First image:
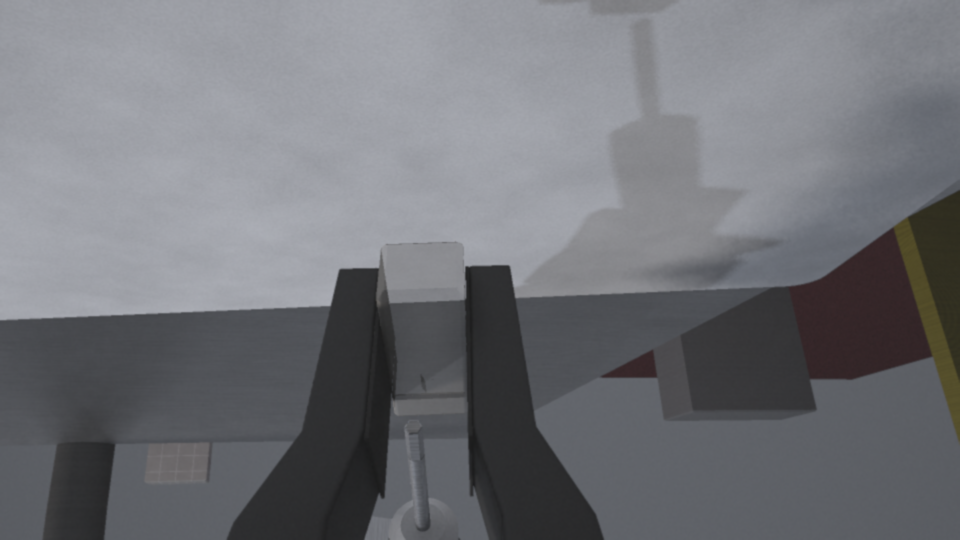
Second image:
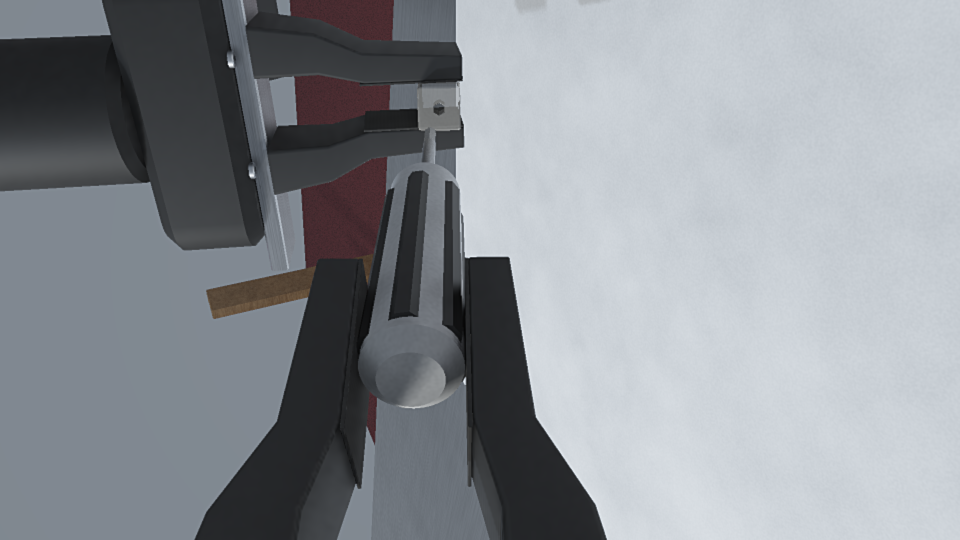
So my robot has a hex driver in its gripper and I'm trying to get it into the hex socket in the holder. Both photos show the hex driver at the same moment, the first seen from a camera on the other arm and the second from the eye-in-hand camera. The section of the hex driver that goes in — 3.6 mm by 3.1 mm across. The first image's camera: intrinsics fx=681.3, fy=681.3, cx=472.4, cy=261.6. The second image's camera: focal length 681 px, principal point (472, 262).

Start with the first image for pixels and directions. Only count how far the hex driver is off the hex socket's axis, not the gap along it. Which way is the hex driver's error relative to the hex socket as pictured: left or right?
Left
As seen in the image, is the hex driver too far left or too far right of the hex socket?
Too far left
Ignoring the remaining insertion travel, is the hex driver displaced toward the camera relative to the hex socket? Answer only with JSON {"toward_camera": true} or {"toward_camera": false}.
{"toward_camera": true}
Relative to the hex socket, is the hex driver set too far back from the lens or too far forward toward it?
Too far forward toward the lens, 2 mm.
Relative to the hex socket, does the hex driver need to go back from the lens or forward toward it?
Back from the lens, 2 mm.
